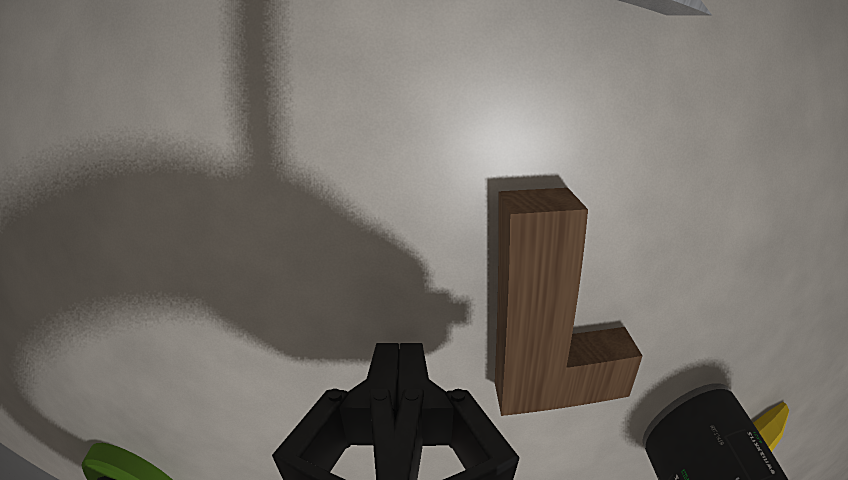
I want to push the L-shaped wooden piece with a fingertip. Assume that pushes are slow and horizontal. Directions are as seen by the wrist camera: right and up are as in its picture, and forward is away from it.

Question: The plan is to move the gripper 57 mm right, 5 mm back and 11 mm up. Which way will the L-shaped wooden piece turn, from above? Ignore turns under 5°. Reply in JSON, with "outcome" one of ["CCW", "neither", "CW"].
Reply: {"outcome": "neither"}

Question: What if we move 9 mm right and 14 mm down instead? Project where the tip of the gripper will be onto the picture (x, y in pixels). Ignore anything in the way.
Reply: [423, 395]

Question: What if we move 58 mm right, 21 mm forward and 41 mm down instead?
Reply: [526, 428]

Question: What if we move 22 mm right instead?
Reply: [456, 363]

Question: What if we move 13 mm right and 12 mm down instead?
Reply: [433, 390]
